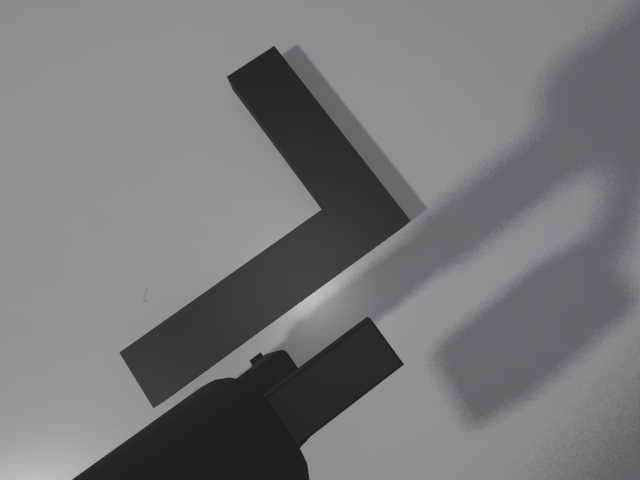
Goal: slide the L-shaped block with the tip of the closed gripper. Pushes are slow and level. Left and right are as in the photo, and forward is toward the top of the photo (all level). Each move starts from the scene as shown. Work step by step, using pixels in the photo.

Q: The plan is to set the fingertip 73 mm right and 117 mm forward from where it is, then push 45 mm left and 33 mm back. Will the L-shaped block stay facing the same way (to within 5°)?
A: Center of mass: [281, 225]
Path: [406, 137] to [313, 203]
The line of the push goes through the center of mass.
That leaves almost no lever to turn it.
Answer: Yes

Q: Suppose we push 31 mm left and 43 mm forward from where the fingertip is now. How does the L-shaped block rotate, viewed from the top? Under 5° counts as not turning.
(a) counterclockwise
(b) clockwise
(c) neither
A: Center of mass: [281, 225]
Path: [247, 391] to [182, 291]
Looking along the push, its line passes 54 mm left of the center of mass.
Pushing on the left turns it clockwise.
Answer: b
